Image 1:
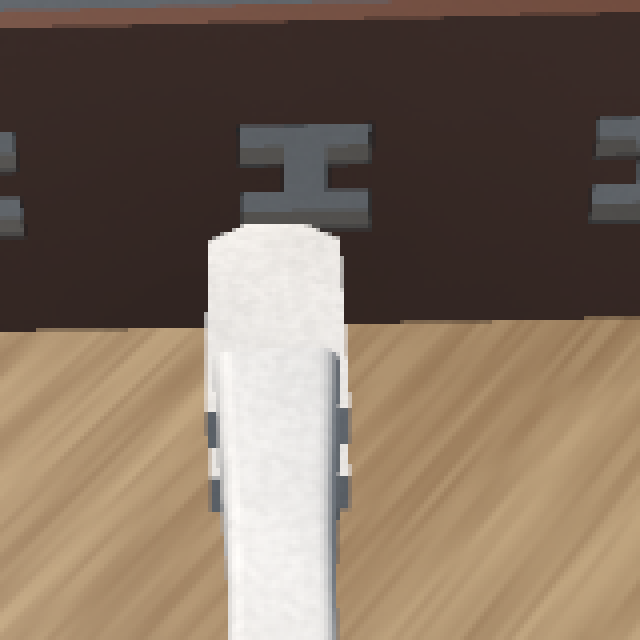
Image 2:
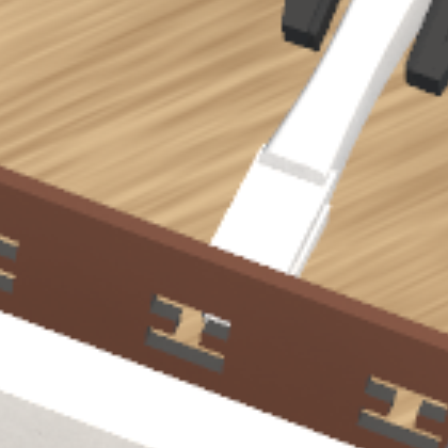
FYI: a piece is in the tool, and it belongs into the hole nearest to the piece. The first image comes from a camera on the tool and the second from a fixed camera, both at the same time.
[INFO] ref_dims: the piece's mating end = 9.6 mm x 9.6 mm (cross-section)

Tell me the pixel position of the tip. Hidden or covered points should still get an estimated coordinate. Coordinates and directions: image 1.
(274, 246)
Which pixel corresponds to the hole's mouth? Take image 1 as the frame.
(305, 178)
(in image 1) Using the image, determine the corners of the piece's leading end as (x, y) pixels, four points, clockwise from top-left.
(244, 224), (302, 223), (303, 268), (245, 269)
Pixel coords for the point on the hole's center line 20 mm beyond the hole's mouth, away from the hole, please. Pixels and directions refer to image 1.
(312, 355)
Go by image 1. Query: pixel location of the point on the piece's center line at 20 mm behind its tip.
(278, 430)
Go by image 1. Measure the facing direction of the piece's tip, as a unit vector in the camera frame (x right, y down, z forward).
[0.01, -0.62, 0.78]
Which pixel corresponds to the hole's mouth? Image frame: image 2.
(194, 319)
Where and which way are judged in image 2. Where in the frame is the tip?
(223, 320)
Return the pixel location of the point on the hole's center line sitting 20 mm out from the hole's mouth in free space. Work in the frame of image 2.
(257, 199)
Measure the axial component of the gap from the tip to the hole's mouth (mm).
4.0
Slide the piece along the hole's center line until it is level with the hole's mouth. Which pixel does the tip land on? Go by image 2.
(211, 344)
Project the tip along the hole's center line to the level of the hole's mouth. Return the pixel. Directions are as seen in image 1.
(273, 214)
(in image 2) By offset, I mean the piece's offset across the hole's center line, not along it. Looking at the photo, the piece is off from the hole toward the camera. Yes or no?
No
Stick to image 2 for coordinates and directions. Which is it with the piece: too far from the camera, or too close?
Too far from the camera, 2.8 mm.
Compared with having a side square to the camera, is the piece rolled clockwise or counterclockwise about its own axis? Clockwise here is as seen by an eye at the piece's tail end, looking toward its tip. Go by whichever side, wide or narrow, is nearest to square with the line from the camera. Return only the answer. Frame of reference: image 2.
clockwise
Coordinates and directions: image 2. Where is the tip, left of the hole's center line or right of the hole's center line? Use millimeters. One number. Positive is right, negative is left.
3.1
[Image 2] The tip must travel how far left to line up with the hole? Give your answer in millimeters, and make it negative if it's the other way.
3.1
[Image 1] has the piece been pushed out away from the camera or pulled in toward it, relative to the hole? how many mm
pushed out away from the camera, 3.3 mm
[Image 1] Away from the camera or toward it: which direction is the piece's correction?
Toward the camera.
